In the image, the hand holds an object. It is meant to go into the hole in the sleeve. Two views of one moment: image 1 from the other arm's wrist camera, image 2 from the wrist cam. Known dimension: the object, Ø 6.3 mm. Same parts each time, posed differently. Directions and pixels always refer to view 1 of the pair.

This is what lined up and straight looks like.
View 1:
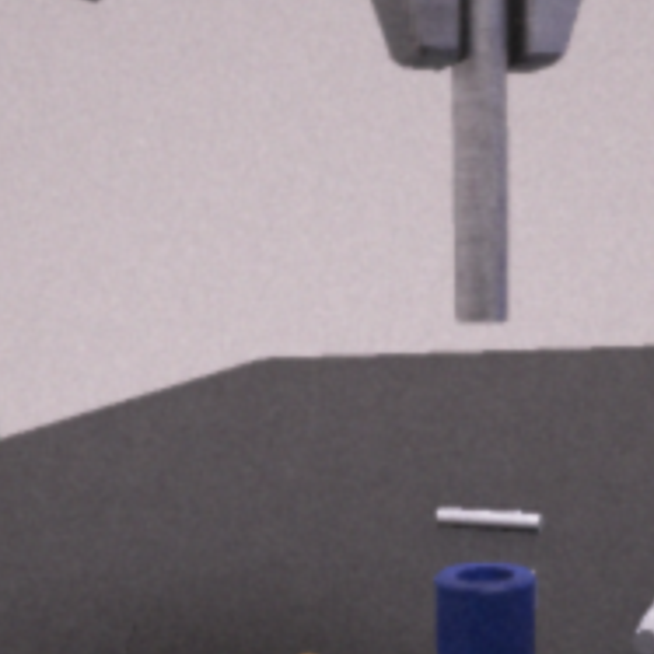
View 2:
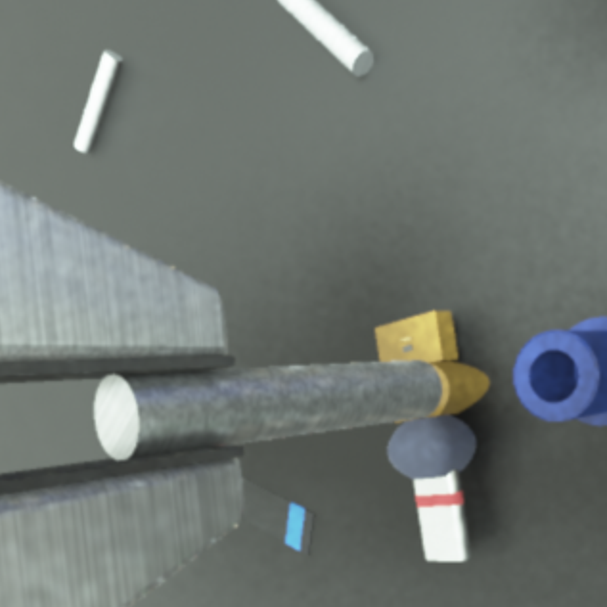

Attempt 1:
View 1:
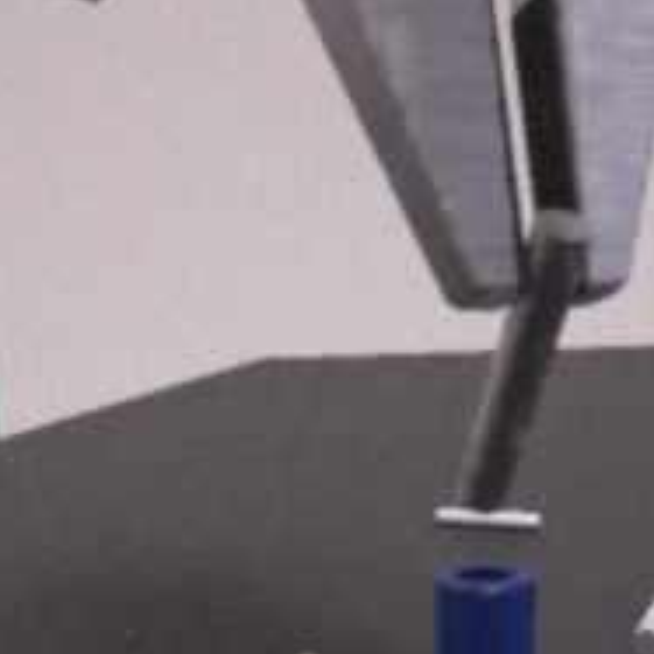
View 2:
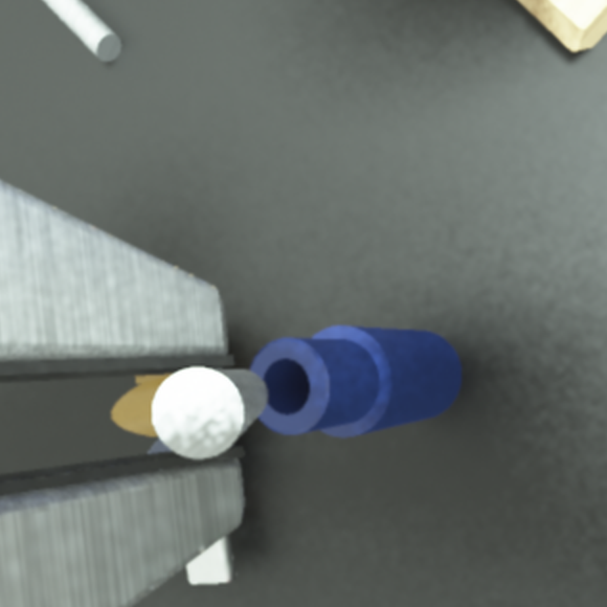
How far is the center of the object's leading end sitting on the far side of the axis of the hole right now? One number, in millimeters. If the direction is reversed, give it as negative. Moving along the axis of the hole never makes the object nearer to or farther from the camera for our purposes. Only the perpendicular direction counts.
-0.3
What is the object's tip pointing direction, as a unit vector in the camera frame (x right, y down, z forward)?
[-0.16, 0.68, 0.72]
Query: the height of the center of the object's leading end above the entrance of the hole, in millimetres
10.1
